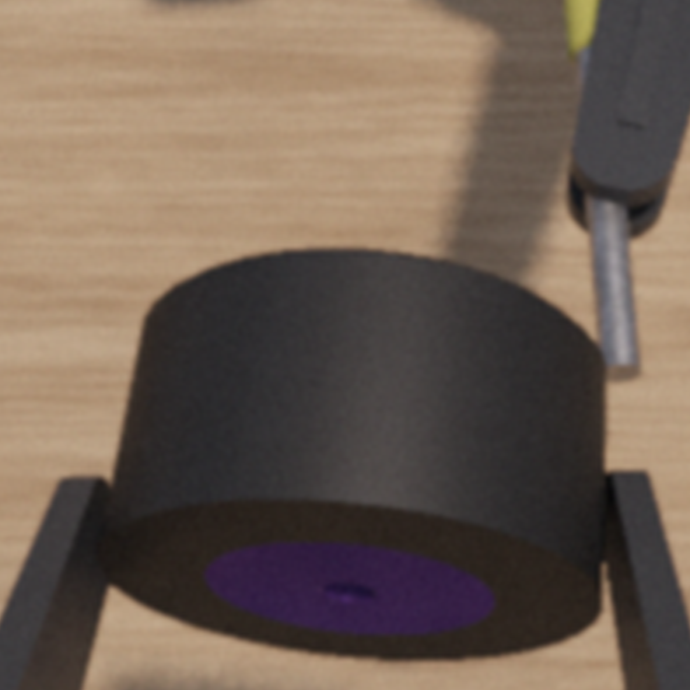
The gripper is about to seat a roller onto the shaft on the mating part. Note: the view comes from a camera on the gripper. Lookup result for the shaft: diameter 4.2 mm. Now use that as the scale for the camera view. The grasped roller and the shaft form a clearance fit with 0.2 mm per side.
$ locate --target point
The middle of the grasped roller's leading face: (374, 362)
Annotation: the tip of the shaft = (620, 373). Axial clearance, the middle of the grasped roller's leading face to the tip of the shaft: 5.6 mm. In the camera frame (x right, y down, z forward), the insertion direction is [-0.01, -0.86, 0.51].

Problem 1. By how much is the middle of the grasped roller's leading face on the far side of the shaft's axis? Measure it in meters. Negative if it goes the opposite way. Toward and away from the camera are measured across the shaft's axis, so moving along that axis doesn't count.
-0.0157
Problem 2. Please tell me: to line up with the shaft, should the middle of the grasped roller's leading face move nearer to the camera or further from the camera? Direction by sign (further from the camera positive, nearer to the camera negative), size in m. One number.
+0.0157
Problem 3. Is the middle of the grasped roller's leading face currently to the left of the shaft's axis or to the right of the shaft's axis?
left
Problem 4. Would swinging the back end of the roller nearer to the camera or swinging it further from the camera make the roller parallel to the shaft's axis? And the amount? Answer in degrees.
0°
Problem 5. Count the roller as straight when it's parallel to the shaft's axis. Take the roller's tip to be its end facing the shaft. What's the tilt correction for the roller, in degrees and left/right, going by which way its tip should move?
5° left
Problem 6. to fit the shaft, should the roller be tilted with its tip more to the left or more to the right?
left
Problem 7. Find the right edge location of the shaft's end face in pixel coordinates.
(642, 372)
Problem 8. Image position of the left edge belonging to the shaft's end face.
(599, 374)
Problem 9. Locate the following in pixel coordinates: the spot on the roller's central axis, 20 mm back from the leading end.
(350, 581)
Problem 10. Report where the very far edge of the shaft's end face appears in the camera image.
(619, 383)
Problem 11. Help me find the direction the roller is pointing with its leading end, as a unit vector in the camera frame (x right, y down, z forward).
[0.08, -0.86, 0.50]
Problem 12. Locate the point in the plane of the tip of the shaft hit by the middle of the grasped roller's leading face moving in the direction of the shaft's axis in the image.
(374, 306)
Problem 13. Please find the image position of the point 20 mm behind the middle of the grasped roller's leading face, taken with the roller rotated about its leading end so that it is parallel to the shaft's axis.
(372, 581)
